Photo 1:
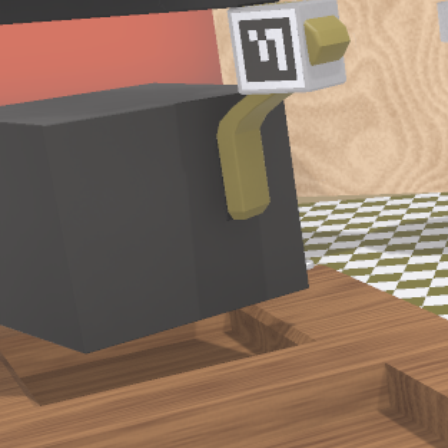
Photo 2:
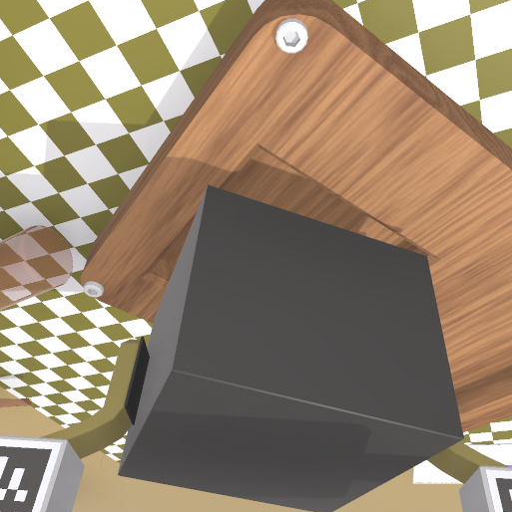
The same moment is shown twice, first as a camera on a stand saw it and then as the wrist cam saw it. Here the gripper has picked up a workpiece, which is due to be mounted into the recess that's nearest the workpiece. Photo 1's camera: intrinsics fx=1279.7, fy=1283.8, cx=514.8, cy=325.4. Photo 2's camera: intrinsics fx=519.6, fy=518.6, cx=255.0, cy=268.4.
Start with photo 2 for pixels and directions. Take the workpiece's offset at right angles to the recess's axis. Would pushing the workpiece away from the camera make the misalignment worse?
No
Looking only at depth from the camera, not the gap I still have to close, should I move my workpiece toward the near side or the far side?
Toward the far side.
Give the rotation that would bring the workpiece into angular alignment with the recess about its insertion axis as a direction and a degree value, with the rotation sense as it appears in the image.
clockwise 15 deg
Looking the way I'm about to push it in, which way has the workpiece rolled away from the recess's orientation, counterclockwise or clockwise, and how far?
Counterclockwise, 15°.
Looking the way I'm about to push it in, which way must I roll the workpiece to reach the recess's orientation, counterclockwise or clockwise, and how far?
Clockwise, 15°.
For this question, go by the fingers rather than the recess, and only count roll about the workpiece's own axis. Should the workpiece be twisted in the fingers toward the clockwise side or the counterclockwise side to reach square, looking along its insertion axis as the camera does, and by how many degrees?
the counterclockwise side, 21 degrees
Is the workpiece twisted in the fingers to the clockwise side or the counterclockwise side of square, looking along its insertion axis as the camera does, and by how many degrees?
the clockwise side, 21 degrees
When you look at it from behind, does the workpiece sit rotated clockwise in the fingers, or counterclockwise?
clockwise
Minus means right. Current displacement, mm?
1.2 mm
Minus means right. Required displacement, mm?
-1.2 mm
